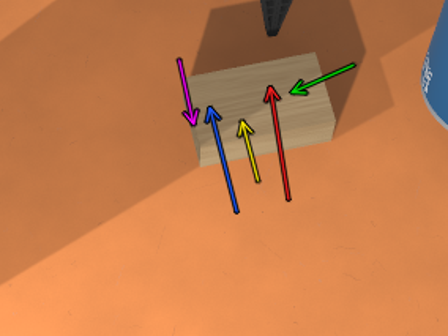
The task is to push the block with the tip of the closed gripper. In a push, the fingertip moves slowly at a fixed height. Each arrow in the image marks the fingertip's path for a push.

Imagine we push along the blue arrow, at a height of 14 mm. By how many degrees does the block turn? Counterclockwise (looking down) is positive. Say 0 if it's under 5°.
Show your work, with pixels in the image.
The push goes from (236, 211) to (209, 107).
In the image, it goes mostly up.
The center of mass is at (257, 109).
The push's line passes left of the center of mass.
Pushing up, left of the center of mass, turns it clockwise.
Answer: -33
